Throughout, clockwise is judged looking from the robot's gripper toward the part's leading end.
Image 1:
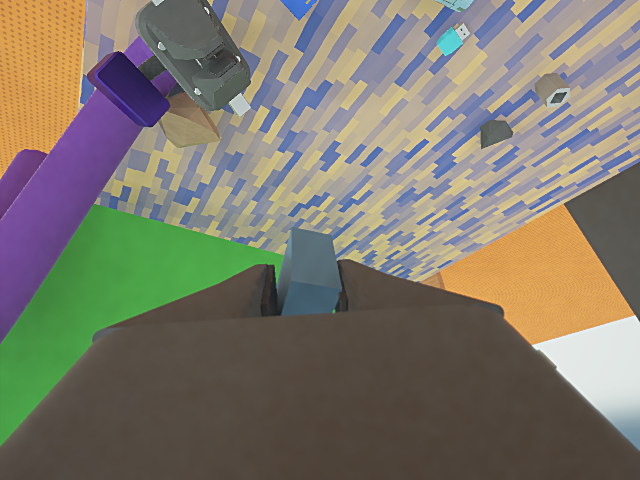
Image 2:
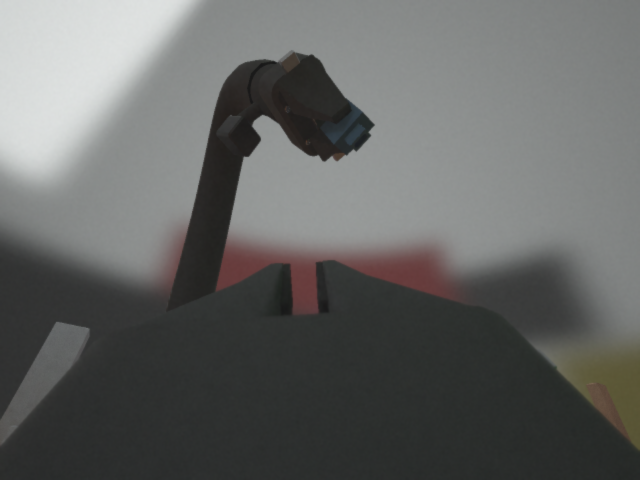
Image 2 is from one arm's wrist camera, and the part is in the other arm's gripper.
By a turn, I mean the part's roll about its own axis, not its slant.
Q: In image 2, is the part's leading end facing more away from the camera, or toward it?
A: toward

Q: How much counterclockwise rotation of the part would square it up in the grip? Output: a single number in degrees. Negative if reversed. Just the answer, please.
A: 17
